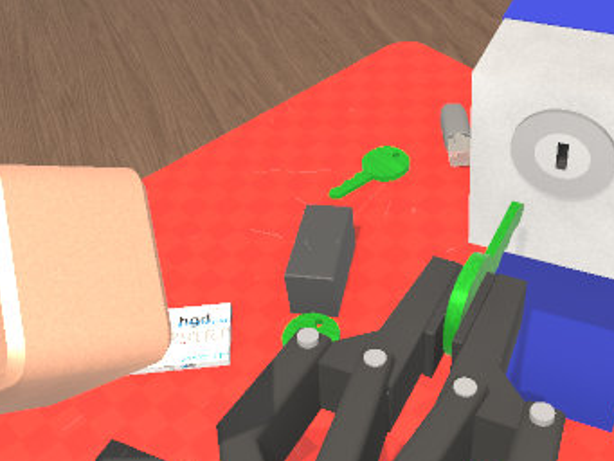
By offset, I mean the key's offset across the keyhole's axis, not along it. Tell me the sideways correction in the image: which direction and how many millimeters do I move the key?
Right, 4.8 mm

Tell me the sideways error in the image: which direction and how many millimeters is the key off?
Left, 4.8 mm

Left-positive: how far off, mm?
4.8 mm

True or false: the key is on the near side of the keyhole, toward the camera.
False

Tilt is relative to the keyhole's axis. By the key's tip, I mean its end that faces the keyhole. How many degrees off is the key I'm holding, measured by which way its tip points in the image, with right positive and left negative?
2°
